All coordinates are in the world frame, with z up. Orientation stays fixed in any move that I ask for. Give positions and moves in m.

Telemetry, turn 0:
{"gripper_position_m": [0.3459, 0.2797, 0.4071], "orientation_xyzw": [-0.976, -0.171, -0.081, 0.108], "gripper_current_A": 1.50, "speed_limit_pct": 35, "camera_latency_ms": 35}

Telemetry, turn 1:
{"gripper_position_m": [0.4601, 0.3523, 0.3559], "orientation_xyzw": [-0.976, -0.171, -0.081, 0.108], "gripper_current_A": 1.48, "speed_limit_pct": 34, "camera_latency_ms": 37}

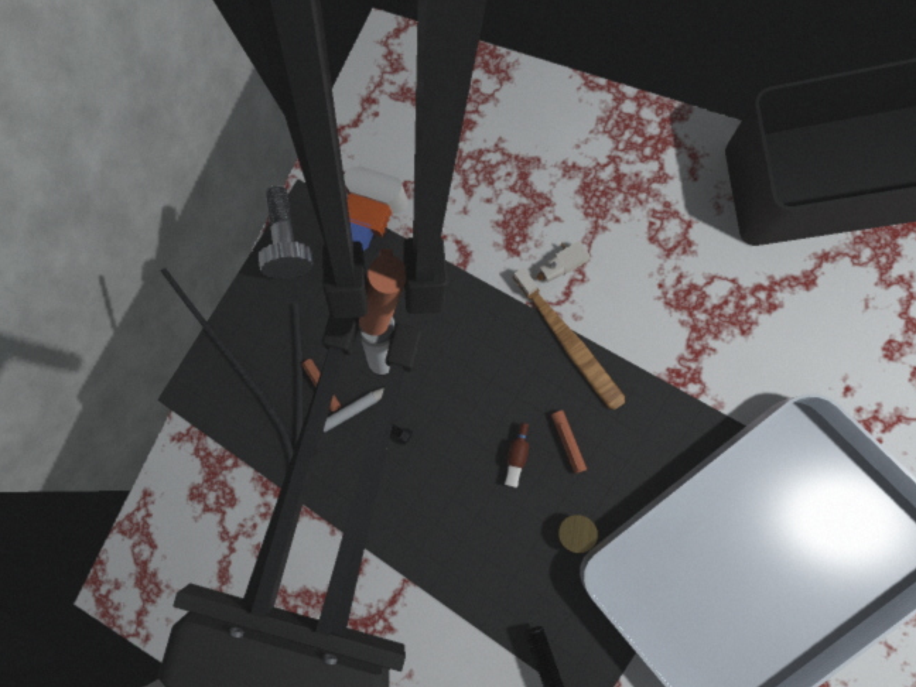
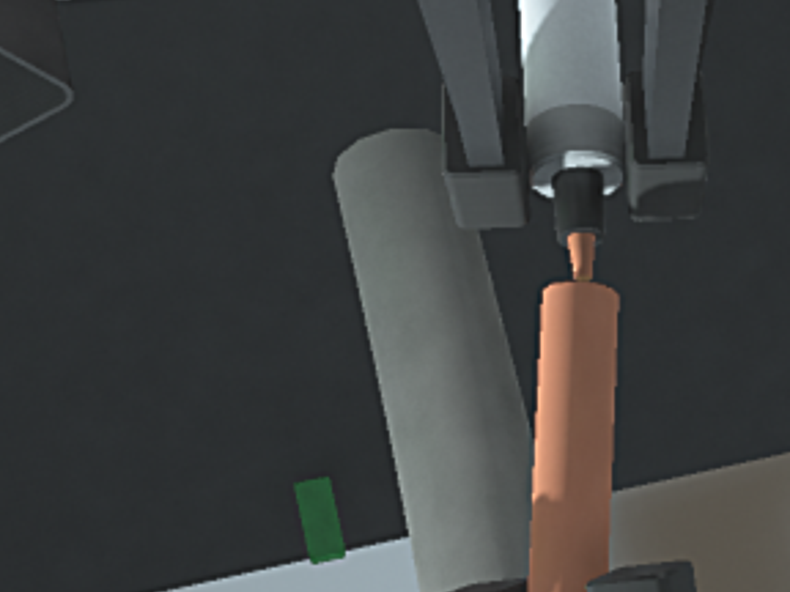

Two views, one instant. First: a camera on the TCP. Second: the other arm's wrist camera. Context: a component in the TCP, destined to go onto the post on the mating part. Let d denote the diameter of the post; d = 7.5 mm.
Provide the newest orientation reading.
[-0.976, -0.171, -0.081, 0.108]

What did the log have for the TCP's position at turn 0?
[0.3459, 0.2797, 0.4071]

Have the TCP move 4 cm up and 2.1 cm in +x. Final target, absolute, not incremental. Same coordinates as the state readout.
[0.4811, 0.3523, 0.3959]
